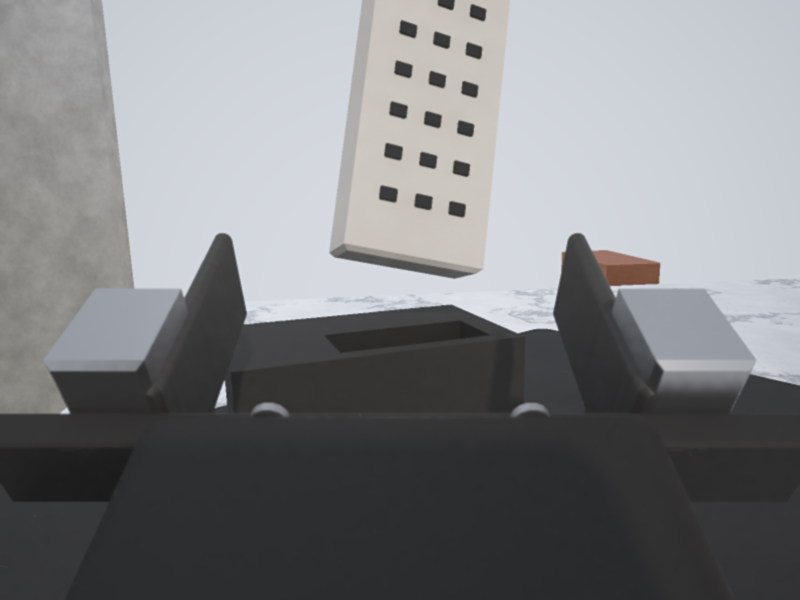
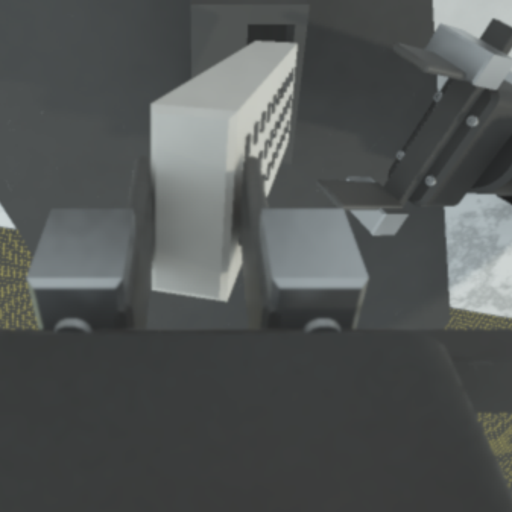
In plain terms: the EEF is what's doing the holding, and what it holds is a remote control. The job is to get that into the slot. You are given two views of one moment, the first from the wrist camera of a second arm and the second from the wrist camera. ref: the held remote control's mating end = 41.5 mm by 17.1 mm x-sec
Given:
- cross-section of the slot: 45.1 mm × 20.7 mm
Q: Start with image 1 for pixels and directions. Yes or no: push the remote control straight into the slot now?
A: No. Tilt the remote control's back end 8° left and 18° closer to the camera, pivoting on its tip. Then guide it straight in.
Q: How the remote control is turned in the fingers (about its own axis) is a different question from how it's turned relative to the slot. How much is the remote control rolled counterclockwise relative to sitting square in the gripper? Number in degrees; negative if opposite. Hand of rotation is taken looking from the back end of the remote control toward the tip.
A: -2
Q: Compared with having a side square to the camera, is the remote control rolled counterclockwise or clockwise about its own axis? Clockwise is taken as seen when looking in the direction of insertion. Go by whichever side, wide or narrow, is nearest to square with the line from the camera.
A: counterclockwise
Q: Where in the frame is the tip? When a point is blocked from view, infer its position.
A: [405, 265]
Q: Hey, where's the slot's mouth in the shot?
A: [406, 335]
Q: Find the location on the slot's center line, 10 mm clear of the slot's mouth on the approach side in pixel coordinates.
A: [405, 301]
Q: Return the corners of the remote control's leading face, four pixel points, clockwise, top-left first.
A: [334, 257], [347, 250], [476, 273], [454, 278]
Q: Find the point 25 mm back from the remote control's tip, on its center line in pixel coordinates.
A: [414, 182]
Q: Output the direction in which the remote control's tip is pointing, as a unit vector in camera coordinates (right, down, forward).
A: [-0.11, 0.99, -0.12]
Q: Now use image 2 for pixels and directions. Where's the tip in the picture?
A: [272, 92]
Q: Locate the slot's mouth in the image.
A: [267, 74]
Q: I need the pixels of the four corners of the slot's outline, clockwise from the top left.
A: [247, 24], [295, 24], [285, 118], [243, 118]
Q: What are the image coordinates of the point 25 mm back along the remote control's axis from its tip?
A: [264, 103]
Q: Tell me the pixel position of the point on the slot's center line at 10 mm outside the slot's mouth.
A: [270, 82]
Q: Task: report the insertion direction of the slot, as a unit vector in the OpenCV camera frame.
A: [0.00, -0.60, 0.80]
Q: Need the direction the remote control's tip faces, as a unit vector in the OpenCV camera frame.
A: [0.24, -0.38, 0.89]
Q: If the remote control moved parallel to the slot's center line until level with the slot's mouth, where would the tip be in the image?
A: [267, 73]
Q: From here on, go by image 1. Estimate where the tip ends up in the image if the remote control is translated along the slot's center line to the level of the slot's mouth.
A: [406, 335]
